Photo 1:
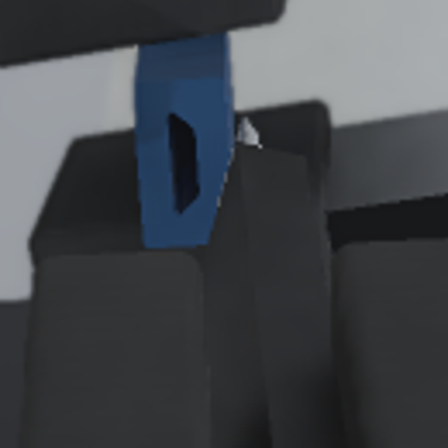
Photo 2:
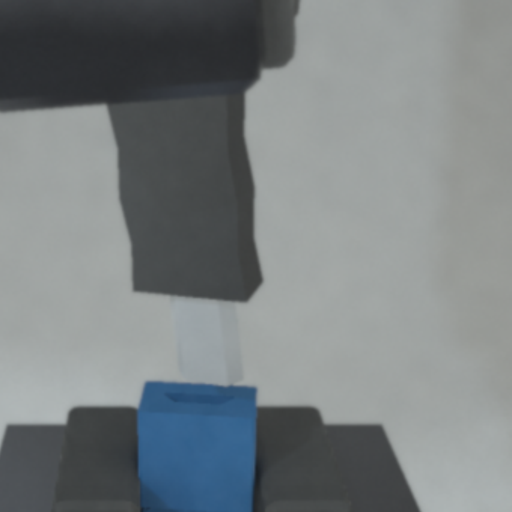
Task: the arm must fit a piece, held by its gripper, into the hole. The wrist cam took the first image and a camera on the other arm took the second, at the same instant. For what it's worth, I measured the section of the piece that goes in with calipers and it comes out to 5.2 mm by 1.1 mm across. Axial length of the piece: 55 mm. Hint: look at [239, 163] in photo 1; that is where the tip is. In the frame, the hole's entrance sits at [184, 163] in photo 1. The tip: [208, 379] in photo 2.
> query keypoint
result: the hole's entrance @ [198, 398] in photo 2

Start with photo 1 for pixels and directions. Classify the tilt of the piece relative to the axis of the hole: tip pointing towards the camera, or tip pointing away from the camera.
towards
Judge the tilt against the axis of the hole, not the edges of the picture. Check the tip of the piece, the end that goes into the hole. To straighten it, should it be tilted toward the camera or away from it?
Away from it
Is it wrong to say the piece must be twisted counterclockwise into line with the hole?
No
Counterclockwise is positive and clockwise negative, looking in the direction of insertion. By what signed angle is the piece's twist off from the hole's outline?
-18.5°
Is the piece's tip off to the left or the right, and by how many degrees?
The left, 2.7°
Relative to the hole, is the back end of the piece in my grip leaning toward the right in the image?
Yes
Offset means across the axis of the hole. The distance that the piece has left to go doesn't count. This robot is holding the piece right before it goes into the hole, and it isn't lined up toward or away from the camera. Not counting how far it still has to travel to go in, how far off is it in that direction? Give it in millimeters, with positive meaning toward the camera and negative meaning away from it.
+1.2 mm
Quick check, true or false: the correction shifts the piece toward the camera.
False
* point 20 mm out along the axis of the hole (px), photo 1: [175, 310]
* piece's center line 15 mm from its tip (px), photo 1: [256, 305]
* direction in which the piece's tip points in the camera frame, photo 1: [-0.01, -0.30, 0.95]
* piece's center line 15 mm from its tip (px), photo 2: [186, 191]
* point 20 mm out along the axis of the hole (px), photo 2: [200, 152]
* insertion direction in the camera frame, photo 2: [0.01, 0.93, 0.36]
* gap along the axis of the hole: 3.4 mm
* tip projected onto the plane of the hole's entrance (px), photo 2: [208, 419]
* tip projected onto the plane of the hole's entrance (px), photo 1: [239, 142]
